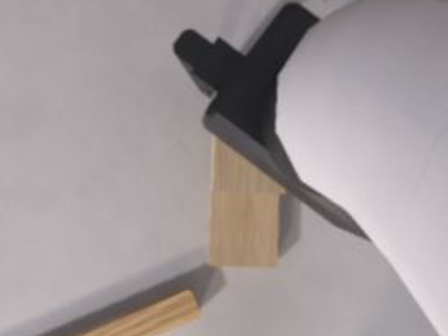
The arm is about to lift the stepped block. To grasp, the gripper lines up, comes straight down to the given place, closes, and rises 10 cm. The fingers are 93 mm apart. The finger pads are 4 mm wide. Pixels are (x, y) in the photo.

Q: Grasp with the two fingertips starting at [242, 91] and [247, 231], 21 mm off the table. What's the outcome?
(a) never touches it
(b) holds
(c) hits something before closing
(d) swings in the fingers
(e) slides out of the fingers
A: b
